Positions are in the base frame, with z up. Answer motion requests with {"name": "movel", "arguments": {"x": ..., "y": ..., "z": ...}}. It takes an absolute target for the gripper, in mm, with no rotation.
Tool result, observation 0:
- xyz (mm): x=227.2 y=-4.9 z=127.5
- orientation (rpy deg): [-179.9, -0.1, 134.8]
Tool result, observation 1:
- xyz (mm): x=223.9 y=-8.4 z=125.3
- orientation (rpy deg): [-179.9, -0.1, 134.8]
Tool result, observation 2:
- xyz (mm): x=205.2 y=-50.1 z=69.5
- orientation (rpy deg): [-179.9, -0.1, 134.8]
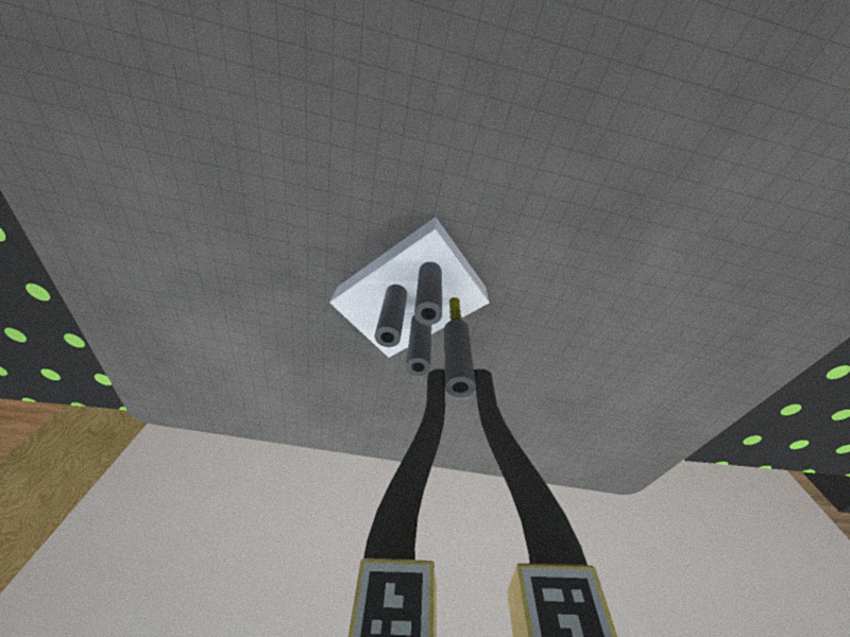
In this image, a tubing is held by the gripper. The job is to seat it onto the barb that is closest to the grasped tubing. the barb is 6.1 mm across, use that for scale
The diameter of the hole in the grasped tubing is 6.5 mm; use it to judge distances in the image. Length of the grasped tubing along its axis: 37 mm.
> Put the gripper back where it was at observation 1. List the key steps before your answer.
Now at x=205.2 y=-50.1 z=69.5
Move by x=18.7 y=41.7 z=55.8
x: 205.2 + 18.7 = 223.9
y: -50.1 + 41.7 = -8.4
z: 69.5 + 55.8 = 125.3
Answer: {"name": "movel", "arguments": {"x": 223.9, "y": -8.4, "z": 125.3}}
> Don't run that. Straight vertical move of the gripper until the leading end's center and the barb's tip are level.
{"name": "movel", "arguments": {"x": 205.2, "y": -50.1, "z": 63.8}}
